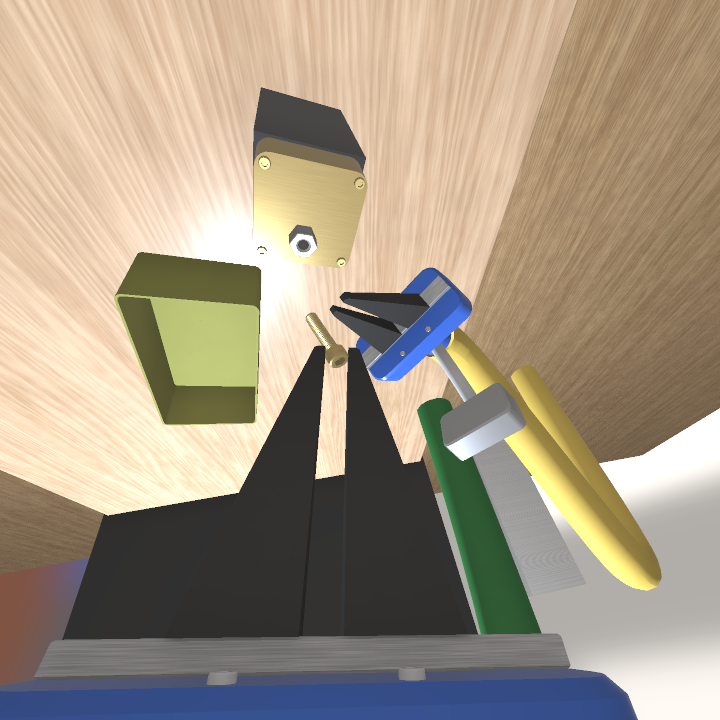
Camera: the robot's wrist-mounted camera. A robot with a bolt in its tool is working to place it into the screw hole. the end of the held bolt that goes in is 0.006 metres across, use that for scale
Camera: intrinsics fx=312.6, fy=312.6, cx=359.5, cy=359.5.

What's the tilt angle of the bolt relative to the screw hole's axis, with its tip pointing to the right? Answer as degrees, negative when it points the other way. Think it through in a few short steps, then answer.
Tip at (310, 317)
30 mm back along its center line: (339, 360)
If it were straight, that would be at (315, 364)
The difference has a component of 24.3 px to the right
At about 2.38 px/mm, that's 24.3 / 2.38 = 10.2 mm
Its tail end leans asin(10.2 / 30) = 20° that way, so its tip points to the left
So: -20
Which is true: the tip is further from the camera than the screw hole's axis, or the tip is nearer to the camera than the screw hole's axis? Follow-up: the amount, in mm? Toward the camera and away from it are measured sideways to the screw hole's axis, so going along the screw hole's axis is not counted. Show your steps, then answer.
Tip at (310, 317), screw hole at (303, 246)
Gap along the axis ≈ 68.4 mm
Pushed straight in, it lands at (303, 243)
Its miss has a component of 2.5 px nearer to the camera
Scale that way ≈ 1.51 px/mm
Offset = 2.5 / 1.51 = 1.7 mm
So: 1.7 mm nearer
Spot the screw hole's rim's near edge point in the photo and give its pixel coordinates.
(303, 240)
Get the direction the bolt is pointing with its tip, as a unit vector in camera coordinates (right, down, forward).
[-0.49, -0.69, 0.53]
